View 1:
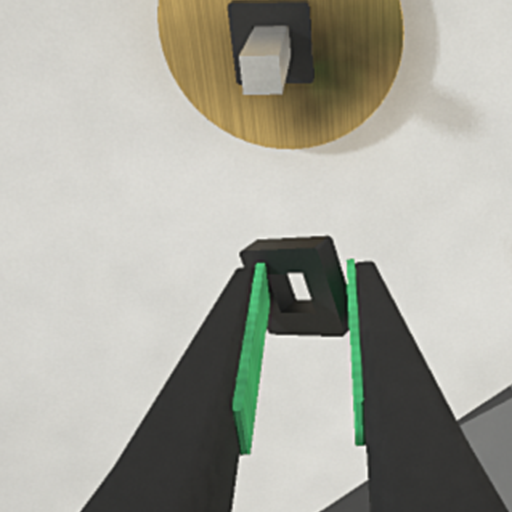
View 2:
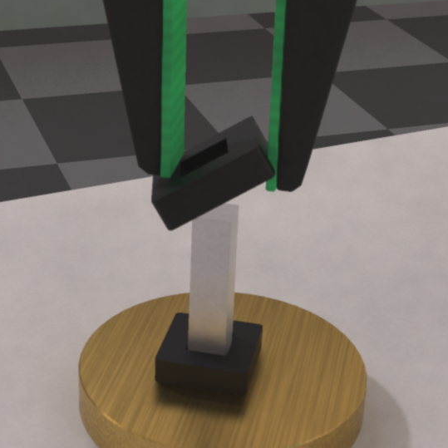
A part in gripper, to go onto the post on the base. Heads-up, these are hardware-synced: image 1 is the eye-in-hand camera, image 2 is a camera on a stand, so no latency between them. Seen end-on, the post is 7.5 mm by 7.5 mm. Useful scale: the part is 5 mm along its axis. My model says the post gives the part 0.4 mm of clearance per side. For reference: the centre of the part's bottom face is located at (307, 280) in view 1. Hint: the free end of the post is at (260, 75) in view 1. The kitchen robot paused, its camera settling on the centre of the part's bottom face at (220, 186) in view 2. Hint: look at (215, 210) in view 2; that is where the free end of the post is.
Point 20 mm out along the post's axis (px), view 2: (220, 113)

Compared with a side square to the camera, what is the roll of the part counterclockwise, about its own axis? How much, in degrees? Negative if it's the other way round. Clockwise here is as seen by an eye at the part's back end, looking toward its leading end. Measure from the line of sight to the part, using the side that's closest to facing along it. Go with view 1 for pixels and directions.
-31

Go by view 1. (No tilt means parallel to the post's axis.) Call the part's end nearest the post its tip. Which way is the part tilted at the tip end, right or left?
Right

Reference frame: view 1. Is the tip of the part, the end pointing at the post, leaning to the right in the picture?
Yes

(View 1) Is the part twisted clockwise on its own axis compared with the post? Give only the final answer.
No

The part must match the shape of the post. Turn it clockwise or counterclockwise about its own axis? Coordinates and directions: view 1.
Clockwise
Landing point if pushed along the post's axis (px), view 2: (215, 305)
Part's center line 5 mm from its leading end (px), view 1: (292, 292)

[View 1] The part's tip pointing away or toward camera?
toward

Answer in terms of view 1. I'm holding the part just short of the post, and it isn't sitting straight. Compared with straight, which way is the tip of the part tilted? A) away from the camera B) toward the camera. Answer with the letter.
B

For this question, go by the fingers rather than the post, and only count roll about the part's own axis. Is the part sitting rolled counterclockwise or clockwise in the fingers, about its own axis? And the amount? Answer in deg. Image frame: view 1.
Counterclockwise, 16°
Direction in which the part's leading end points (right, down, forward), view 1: [0.42, -0.44, 0.79]

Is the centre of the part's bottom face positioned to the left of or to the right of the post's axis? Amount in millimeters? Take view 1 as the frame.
Right, 14.5 mm
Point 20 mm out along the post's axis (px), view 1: (250, 104)
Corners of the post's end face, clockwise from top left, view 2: (201, 200), (238, 205), (231, 222), (192, 216)

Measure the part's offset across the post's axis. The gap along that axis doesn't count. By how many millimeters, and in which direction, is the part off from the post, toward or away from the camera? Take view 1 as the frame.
31.6 mm away from the camera
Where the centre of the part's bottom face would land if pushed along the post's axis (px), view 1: (309, 229)
